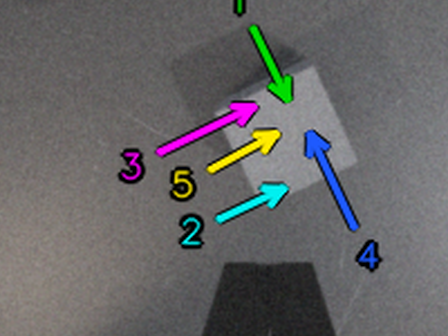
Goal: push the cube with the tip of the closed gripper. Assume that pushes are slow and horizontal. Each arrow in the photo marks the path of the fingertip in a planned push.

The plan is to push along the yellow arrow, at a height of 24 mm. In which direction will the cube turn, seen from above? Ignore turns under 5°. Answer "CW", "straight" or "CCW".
straight
